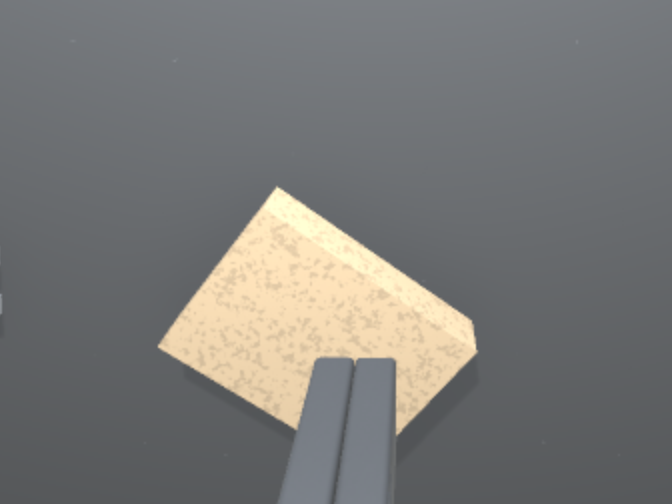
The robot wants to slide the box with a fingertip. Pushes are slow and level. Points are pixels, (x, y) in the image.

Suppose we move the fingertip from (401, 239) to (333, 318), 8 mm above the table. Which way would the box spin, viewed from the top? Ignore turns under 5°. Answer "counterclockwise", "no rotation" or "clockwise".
no rotation
